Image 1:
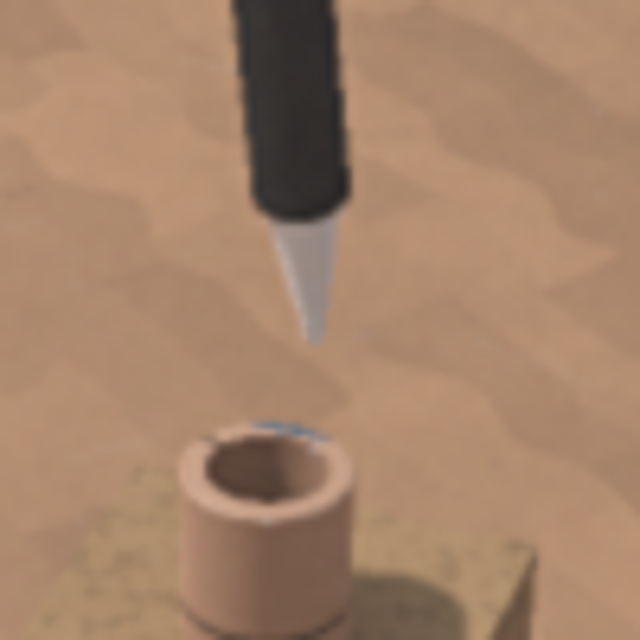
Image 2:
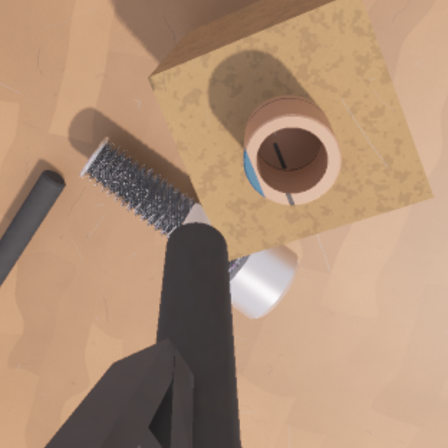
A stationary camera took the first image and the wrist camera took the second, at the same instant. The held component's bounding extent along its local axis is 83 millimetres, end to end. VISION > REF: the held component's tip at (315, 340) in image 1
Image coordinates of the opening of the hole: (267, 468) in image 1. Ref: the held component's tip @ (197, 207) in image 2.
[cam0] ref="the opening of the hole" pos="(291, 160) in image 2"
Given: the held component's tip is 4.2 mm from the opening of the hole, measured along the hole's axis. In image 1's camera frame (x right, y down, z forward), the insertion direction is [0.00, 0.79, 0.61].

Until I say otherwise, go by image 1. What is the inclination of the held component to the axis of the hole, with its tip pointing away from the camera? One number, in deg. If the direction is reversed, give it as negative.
0

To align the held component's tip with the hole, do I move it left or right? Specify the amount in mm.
5.2 mm left

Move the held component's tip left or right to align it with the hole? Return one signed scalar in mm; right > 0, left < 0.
-5.2

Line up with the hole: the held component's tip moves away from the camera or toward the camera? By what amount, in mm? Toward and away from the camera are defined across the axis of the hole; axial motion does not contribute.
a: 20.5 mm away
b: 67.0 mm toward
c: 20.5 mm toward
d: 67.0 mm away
c

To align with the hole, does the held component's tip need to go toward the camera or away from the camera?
toward

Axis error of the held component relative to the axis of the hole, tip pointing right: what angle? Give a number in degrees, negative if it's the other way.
+6

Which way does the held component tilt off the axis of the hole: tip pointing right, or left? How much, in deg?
6° right

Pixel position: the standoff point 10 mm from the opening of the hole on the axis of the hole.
(268, 392)

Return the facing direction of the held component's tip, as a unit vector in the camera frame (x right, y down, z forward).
[0.10, 0.79, 0.61]

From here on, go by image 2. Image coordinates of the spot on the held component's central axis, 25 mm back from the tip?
(196, 265)

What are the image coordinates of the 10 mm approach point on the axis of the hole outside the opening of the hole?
(294, 175)

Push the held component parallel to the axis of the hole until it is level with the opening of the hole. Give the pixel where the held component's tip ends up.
(199, 200)

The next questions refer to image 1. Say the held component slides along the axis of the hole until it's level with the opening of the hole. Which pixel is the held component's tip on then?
(315, 372)

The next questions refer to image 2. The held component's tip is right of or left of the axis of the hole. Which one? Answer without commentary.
left
